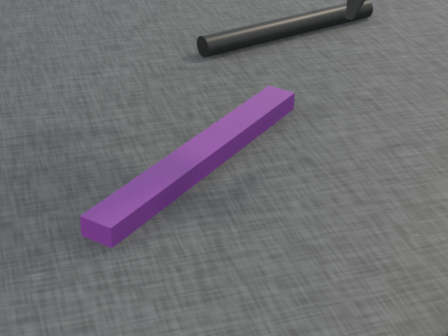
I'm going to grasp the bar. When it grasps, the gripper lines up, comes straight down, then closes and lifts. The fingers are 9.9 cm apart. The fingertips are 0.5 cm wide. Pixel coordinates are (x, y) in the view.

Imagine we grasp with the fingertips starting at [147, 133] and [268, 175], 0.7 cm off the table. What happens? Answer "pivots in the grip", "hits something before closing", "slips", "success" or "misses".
success
